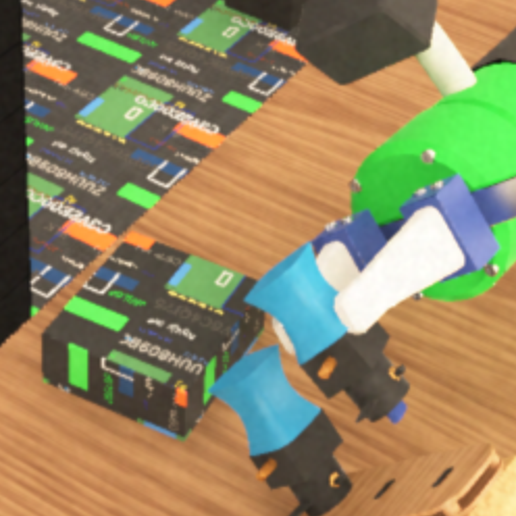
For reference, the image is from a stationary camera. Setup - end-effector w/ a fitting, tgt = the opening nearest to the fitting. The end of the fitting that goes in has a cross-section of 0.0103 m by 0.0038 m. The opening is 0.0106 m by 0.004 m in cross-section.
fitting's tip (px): [400, 415]
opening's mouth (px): [442, 477]
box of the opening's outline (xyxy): [432, 466, 453, 487]
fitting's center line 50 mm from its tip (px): [298, 295]
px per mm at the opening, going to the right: 3.2
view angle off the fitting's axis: 76°
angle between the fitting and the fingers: 96°
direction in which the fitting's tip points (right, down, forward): [0.65, 0.76, 0.03]
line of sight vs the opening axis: 71°
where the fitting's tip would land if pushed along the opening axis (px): [440, 475]
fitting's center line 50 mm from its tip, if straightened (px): [314, 284]

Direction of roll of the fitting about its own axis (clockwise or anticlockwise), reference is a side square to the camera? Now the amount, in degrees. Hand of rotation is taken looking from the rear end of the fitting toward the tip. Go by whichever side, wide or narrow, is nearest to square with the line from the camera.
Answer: Can't tell exactly from this view: probably between 49° clockwise and 19° clockwise. I'd look again from closer, or from another side.

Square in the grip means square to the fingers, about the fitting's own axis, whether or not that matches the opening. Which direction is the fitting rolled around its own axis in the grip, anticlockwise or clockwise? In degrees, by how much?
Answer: Can't tell exactly from this view: probably between 1° clockwise and 29° anticlockwise. A closer look or another angle would help.

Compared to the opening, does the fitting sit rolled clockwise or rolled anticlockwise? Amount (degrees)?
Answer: Unclear from this view: probably between 5° clockwise and 25° anticlockwise. I'd look again from closer, or from another side.

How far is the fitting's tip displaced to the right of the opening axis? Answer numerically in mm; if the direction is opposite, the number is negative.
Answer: -0.5

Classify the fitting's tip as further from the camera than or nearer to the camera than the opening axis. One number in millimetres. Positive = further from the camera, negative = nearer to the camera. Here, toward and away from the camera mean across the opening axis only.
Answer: 2.1

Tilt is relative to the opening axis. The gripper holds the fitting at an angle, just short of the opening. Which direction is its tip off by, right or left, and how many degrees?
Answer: Right, 7 degrees

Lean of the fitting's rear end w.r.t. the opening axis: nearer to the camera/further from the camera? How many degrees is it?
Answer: further, 3°
